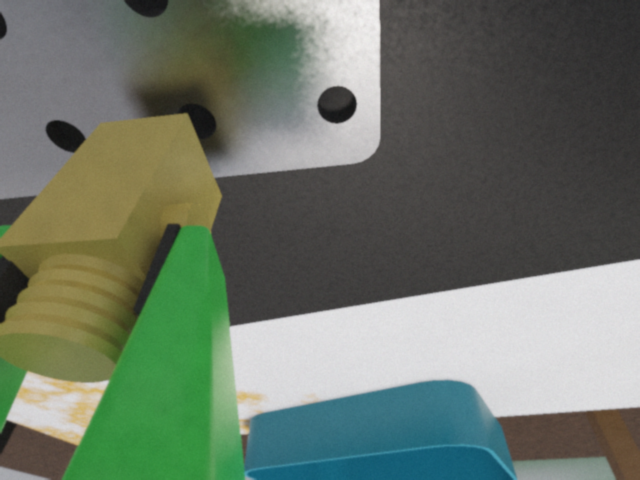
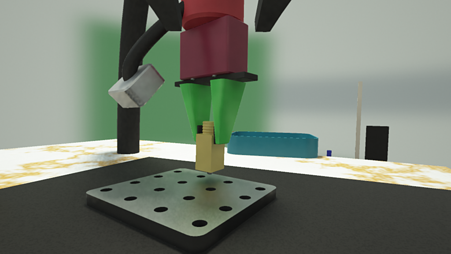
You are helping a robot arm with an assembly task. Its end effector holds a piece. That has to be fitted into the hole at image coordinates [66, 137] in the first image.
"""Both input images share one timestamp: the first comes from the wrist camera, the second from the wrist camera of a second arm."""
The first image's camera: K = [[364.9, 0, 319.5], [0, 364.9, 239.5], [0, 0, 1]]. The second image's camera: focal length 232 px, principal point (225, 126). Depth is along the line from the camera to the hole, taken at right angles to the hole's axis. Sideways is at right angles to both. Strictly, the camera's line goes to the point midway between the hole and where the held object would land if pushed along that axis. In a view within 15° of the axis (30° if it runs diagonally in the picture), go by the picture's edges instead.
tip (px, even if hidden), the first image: (172, 150)
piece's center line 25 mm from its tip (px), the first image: (139, 212)
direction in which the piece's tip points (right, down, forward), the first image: [0.03, -0.73, 0.68]
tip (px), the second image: (209, 173)
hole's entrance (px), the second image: (228, 182)
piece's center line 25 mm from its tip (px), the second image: (210, 152)
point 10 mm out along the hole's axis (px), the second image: (228, 172)
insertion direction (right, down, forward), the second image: [-0.02, 1.00, 0.05]
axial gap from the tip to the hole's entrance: 3 mm
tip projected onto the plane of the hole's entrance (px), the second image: (209, 176)
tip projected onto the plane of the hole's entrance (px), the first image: (176, 143)
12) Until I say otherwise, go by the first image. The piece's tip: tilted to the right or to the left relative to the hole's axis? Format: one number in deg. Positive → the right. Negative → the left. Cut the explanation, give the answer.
+1
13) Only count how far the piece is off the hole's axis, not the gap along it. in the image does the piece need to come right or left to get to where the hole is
left
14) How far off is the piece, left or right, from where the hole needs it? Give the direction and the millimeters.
22 mm right
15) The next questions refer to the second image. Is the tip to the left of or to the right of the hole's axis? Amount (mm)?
20 mm left
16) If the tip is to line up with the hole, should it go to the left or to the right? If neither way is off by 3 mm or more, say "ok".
right
